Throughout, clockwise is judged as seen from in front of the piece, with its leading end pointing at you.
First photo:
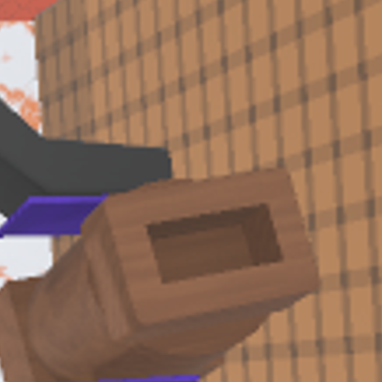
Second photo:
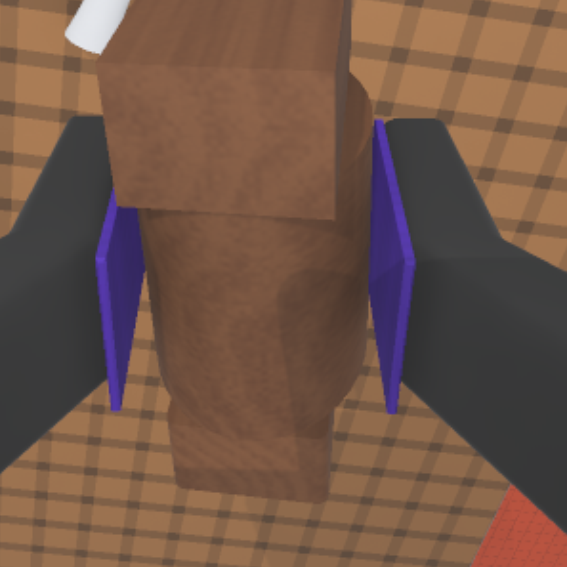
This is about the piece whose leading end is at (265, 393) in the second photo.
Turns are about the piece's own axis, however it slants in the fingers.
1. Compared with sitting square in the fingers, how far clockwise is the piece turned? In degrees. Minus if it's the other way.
-8
